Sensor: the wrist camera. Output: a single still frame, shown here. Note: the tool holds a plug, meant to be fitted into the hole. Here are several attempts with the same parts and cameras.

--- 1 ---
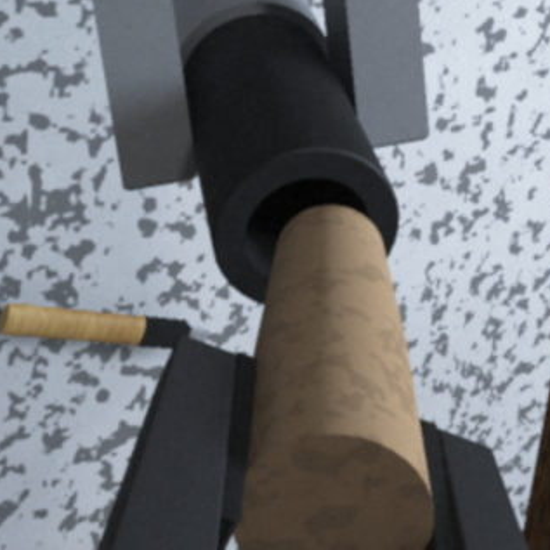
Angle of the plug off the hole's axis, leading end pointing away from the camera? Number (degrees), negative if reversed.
9

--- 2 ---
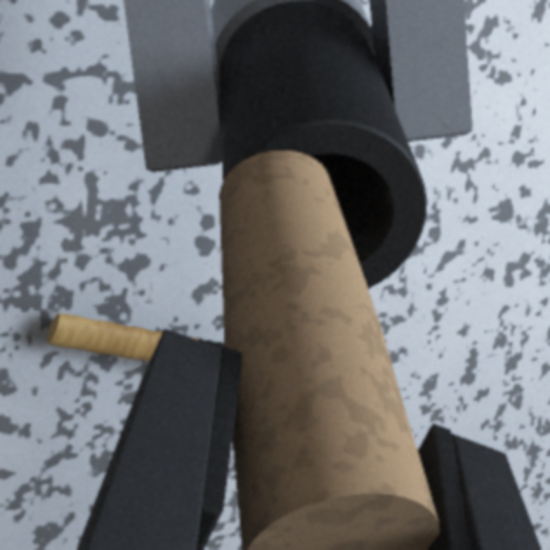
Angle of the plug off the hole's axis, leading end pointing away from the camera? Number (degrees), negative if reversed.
-16

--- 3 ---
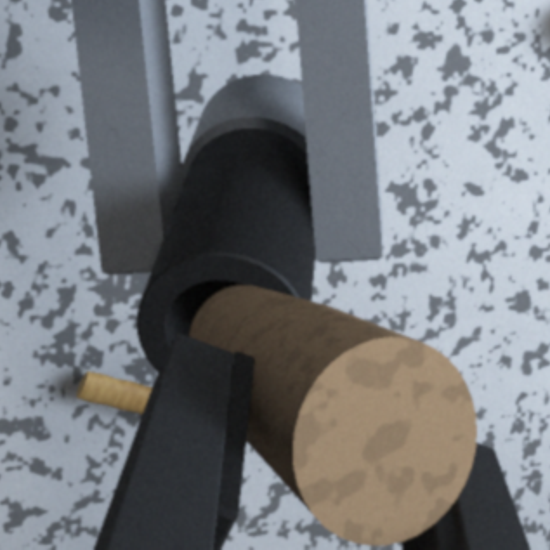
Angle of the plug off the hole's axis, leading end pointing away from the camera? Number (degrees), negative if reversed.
27

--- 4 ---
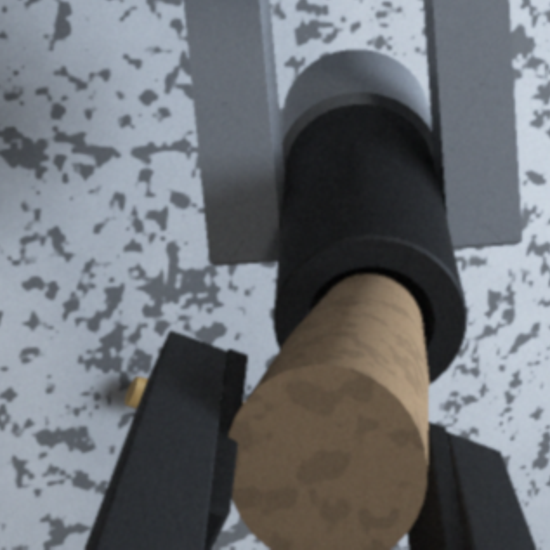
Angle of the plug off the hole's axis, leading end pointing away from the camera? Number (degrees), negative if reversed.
19

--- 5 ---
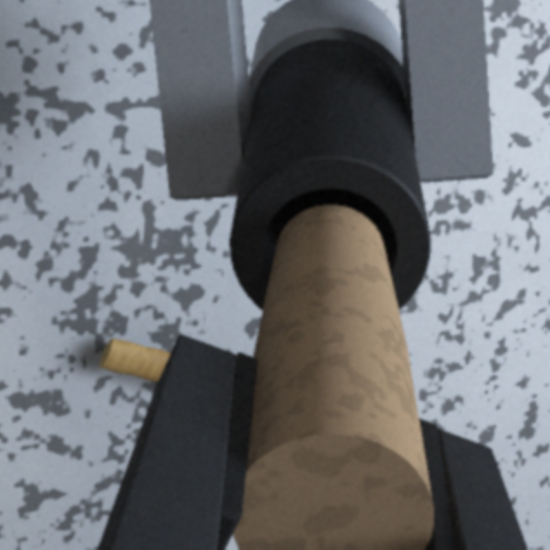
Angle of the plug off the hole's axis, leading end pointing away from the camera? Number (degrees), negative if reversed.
0

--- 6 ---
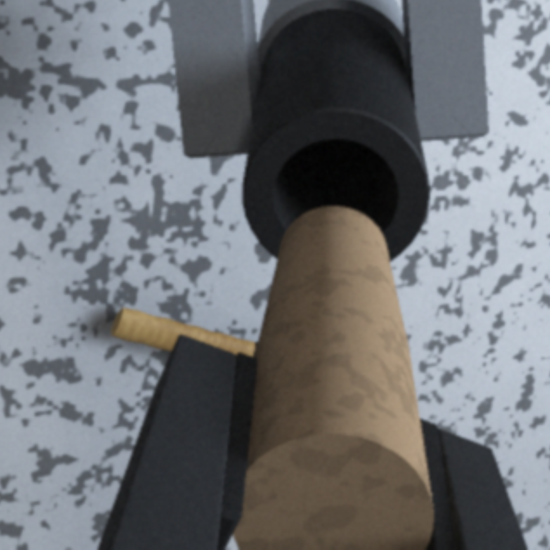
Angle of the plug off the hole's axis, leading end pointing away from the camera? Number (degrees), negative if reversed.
0

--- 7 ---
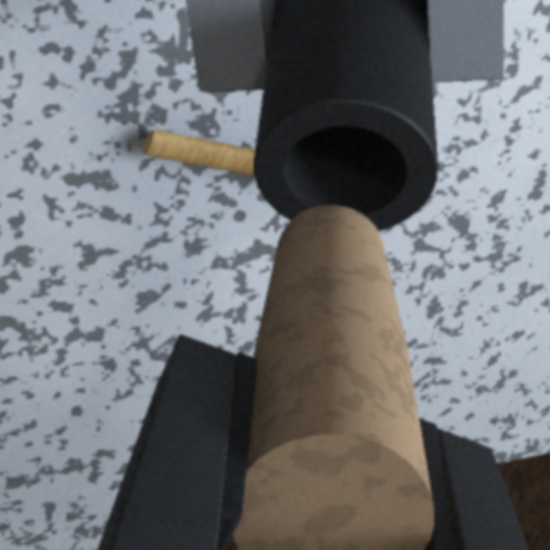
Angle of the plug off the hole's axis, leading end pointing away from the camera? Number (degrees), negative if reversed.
17

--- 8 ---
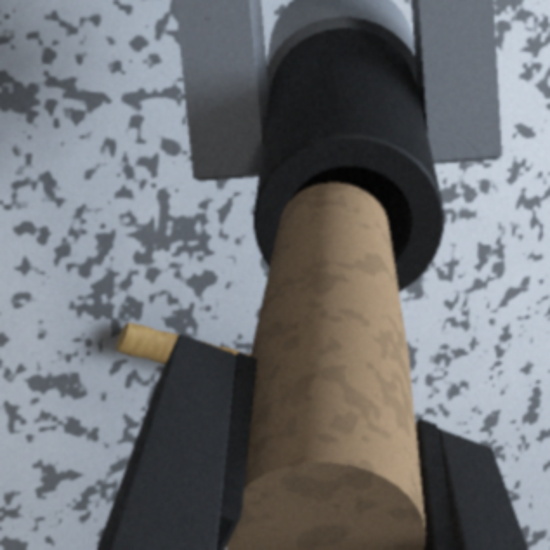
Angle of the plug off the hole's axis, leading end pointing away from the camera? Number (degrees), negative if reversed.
-7
